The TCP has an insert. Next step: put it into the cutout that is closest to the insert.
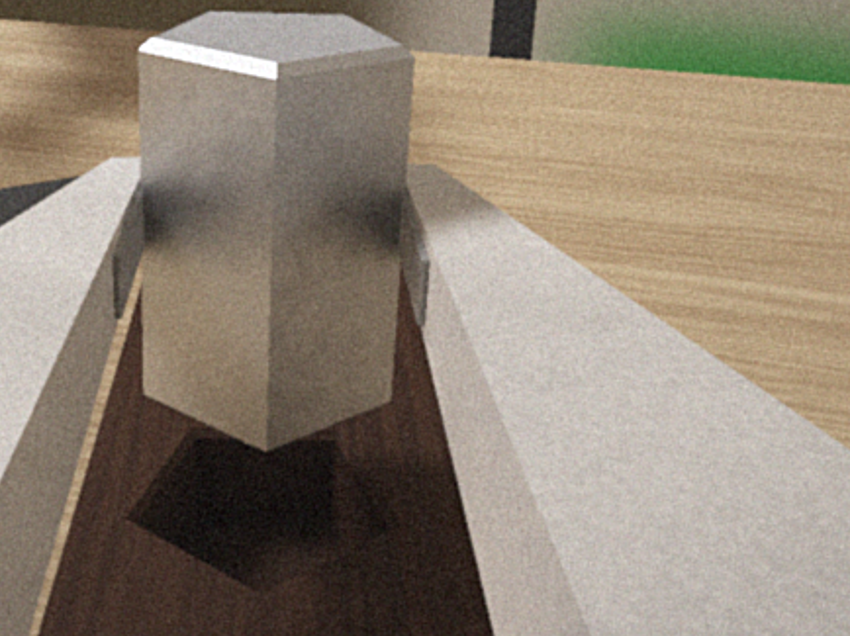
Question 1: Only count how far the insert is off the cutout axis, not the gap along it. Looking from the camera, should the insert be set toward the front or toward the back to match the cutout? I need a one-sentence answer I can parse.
It should be set toward the front.
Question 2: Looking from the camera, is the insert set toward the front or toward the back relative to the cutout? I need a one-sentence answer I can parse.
It is set toward the back.
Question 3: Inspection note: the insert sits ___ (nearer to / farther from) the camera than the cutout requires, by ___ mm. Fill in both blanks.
Farther from, 1 mm
